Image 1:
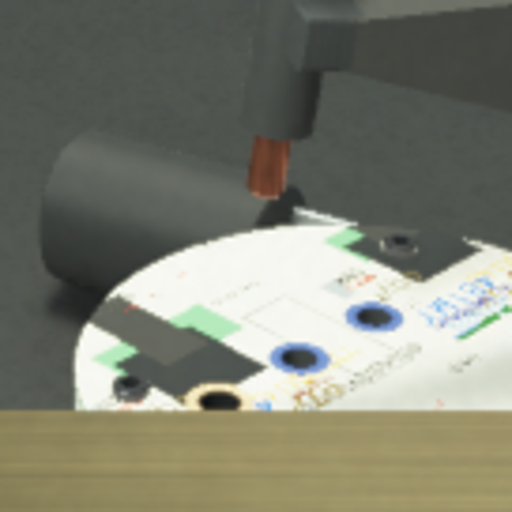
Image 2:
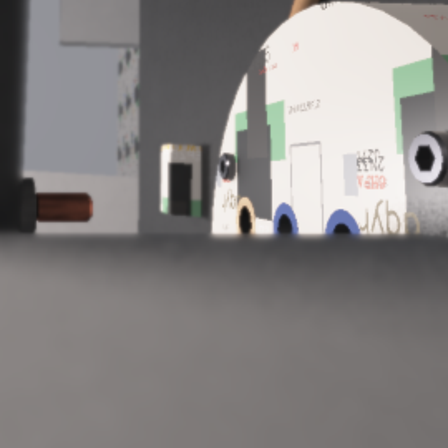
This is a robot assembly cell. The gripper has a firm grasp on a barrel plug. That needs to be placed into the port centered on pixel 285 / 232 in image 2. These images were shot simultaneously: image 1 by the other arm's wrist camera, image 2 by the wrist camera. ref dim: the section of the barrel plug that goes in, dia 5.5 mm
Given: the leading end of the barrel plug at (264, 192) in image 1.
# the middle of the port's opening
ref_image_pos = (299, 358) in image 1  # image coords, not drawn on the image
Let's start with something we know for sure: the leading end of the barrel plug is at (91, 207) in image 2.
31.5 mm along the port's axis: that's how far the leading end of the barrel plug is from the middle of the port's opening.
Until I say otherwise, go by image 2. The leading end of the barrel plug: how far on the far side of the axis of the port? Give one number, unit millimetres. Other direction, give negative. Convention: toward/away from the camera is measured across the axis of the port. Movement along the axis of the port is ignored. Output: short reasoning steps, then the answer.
Image 2: tip at (91, 207), port at (285, 232)
Image 1: tip at (264, 192), port at (299, 358)
Let g be the gap along the axis, d the offset away from image 2's camera, and s the offset downward in image 2
s ≈ -2.1 mm
In image 2 it looks 32.2 mm out along the axis: 0.92 g + 0.39 d = 32.2
In image 1 it looks 23.9 mm out along the axis: 0.85 g - 0.42 d - 0.32 s = 23.9
Solving: g = 31.5 mm, d = 8.4 mm
Answer: +8.4
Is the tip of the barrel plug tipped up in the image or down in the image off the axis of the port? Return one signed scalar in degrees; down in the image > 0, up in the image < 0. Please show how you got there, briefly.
Tip at (91, 207)
10 mm back along its center line: (38, 207)
If it were straight, that would be at (38, 203)
The difference has a component of 3.5 px down in the image
At about 5.34 px/mm, that's 3.5 / 5.34 = 0.7 mm
Its back end leans asin(0.7 / 10) = 4° that way, so its tip points up in the image
Answer: -4
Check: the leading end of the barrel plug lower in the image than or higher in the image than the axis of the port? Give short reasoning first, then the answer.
Tip at (91, 207), port at (285, 232)
Gap along the axis ≈ 31.5 mm
Pushed straight in, it lands at (265, 218)
Its miss has a component of 12.2 px up in the image
Scale that way ≈ 5.82 px/mm
Offset = 12.2 / 5.82 = 2.1 mm
Answer: higher
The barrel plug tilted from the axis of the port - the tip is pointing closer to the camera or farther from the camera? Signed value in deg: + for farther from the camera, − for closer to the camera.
+6
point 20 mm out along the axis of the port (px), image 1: (305, 246)
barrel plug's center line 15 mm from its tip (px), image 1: (280, 99)
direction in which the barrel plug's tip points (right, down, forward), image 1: [-0.15, 0.89, 0.44]
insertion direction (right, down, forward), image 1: [-0.03, 0.88, 0.47]
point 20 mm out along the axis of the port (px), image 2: (163, 223)
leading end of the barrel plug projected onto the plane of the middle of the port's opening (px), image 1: (255, 374)
